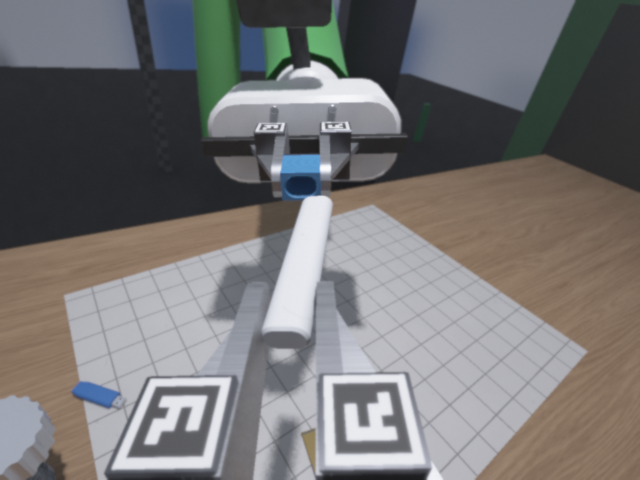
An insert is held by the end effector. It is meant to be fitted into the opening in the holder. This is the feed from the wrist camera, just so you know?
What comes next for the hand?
Swing the insert's back end 7° to the right, pivoting on its leading end. Twist it 7° clockwise, as seen from its back end. Shift the insert 7.7 mm to the left and 0.9 mm toward the viewer. Then slide it straight in.

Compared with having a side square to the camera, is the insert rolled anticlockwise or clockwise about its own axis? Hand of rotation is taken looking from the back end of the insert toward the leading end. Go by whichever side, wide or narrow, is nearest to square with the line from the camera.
Anticlockwise

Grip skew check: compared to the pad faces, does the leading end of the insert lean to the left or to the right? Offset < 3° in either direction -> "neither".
Right

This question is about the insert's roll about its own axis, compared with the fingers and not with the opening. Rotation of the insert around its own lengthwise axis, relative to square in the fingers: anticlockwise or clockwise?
Anticlockwise
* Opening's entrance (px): (300, 186)
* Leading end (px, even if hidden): (317, 204)
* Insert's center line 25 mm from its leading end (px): (309, 237)
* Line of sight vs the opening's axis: 26°
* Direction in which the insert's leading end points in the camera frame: [0.11, -0.59, 0.80]
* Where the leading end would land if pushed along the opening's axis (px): (317, 189)
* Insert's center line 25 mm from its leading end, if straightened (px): (317, 237)
